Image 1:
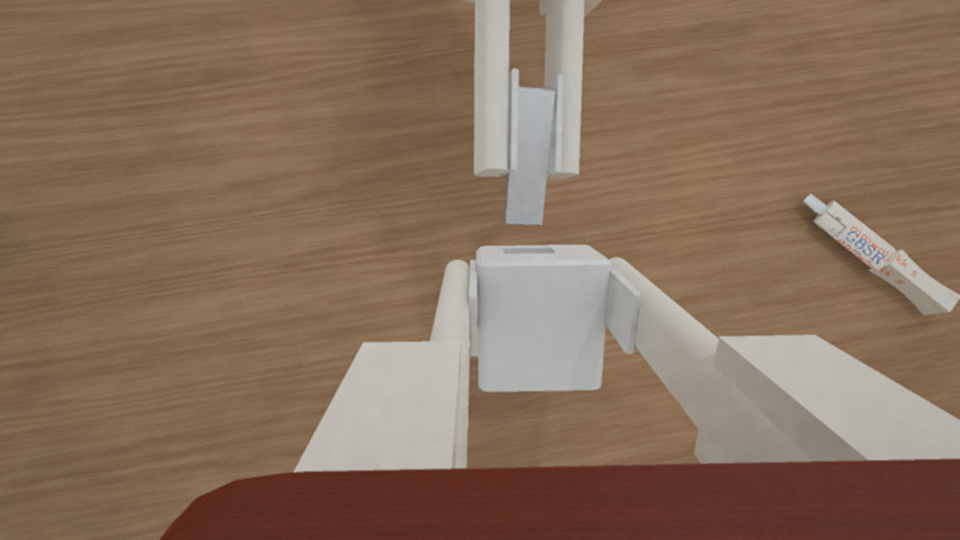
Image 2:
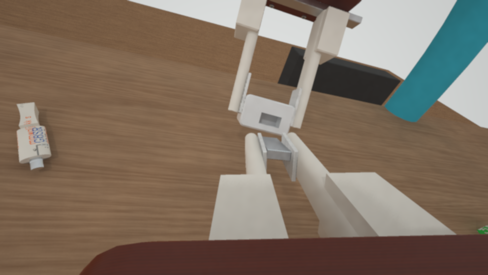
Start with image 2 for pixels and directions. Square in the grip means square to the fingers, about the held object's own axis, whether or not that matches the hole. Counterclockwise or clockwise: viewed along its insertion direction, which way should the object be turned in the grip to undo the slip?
It should be turned counterclockwise in the grip.

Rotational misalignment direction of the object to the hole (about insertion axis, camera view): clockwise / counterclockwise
counterclockwise

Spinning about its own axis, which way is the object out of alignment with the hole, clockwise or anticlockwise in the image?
It's out anticlockwise.

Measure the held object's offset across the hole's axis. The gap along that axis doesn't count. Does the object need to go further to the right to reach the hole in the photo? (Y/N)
Y

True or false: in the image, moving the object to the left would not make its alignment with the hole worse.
False

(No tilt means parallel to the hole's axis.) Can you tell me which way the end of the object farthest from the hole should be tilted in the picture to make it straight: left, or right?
Right

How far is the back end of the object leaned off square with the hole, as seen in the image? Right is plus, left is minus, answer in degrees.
-4°

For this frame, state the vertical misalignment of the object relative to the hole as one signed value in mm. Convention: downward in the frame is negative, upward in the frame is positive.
-16.3 mm

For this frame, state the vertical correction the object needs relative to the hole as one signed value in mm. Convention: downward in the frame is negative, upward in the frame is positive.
+16.3 mm
